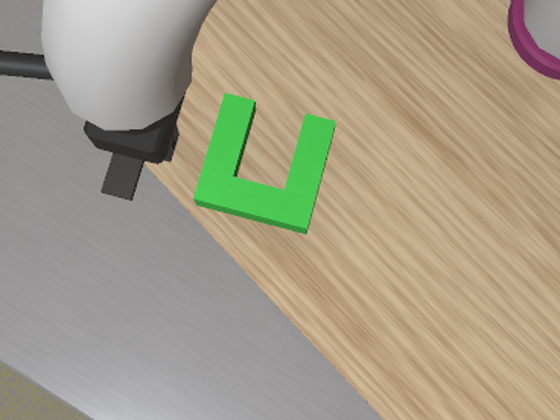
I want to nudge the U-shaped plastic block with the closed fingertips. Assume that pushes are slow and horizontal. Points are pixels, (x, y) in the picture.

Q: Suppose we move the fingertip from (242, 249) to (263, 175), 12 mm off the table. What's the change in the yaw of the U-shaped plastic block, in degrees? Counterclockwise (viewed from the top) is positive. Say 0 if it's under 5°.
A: 0
